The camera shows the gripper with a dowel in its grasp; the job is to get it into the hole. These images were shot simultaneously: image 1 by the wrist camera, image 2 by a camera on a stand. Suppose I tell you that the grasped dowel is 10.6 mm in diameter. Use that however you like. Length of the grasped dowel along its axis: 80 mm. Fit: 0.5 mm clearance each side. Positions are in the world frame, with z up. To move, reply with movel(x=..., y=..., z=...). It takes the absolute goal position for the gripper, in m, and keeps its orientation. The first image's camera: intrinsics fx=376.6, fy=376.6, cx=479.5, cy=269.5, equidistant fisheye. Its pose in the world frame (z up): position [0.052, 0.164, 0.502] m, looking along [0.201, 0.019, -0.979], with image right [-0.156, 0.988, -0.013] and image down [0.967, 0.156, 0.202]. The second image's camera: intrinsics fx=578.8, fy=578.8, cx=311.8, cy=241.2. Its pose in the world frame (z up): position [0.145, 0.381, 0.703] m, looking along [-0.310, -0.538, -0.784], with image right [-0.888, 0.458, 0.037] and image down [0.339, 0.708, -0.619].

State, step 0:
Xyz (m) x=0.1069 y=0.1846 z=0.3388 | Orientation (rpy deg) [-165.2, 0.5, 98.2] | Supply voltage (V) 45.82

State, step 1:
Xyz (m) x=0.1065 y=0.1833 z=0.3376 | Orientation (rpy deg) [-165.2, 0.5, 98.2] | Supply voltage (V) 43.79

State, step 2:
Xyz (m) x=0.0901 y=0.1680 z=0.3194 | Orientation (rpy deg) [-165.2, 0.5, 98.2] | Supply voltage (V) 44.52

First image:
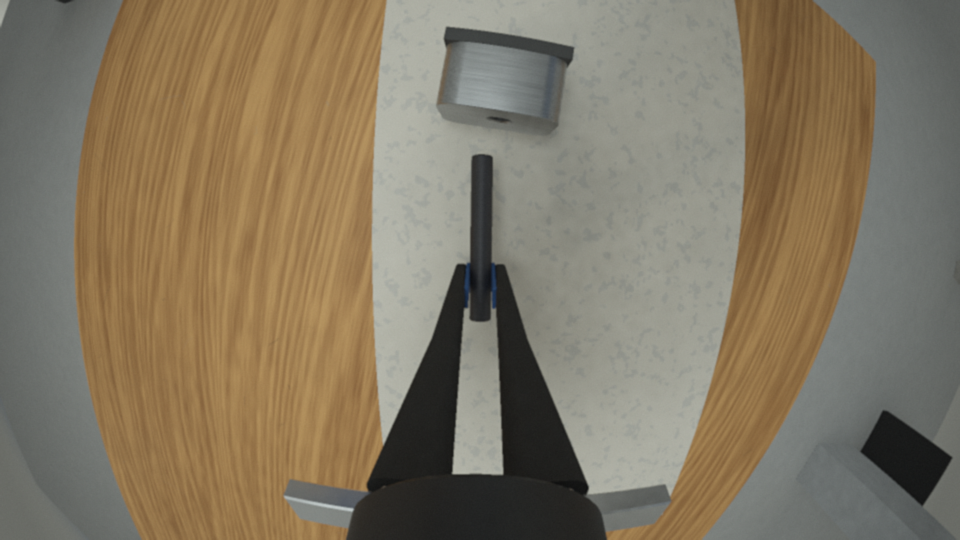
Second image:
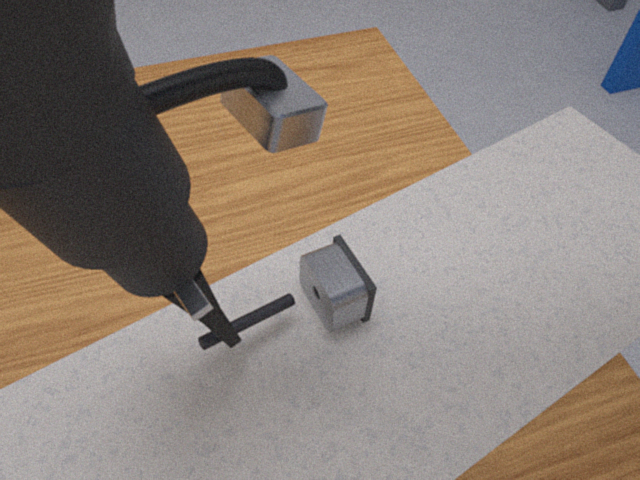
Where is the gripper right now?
x=0.0901 y=0.1680 z=0.3194
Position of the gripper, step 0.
x=0.1069 y=0.1846 z=0.3388
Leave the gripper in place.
movel(x=0.0901, y=0.1680, z=0.3194)
